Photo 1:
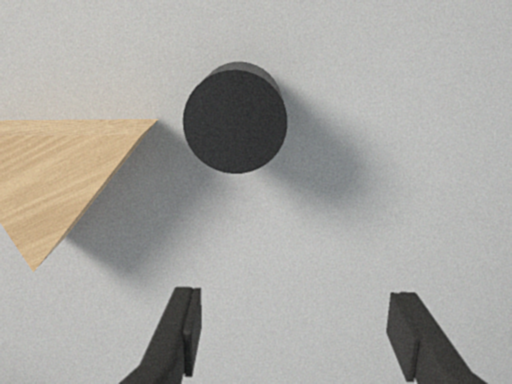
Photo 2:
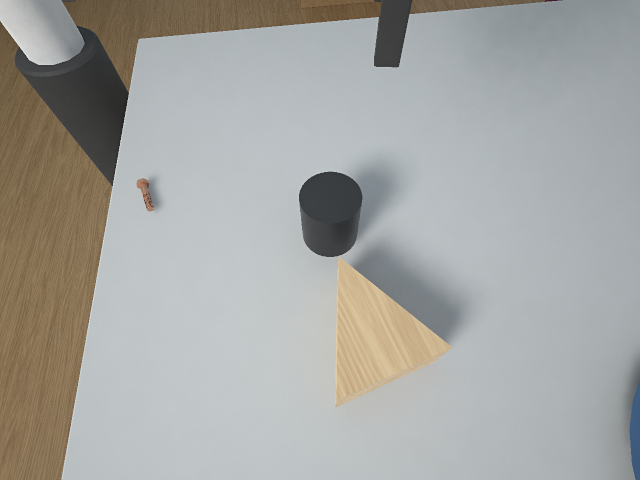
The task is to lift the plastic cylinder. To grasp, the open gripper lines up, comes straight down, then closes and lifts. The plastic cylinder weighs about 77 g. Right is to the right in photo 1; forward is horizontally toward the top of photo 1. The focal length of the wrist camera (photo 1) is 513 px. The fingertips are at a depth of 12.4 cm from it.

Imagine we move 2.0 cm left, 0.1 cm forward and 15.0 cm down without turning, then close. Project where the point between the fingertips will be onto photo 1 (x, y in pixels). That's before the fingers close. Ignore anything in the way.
[237, 155]

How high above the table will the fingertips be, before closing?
1.4 cm

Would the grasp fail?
Yes.

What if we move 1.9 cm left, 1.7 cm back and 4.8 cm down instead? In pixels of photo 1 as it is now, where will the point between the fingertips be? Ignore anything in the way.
[228, 280]

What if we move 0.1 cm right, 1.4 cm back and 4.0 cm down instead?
[289, 281]

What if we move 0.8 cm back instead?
[293, 339]
